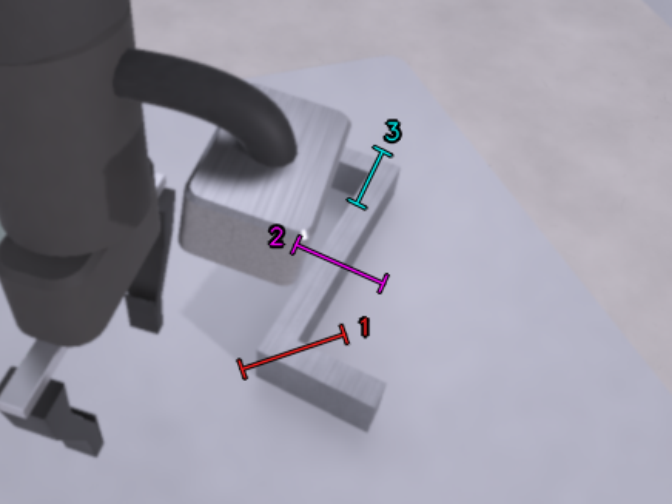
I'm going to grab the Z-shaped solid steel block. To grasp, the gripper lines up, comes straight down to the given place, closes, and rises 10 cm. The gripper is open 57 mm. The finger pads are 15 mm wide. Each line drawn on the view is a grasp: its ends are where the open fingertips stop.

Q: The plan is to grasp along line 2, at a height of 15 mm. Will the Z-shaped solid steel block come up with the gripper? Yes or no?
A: Yes
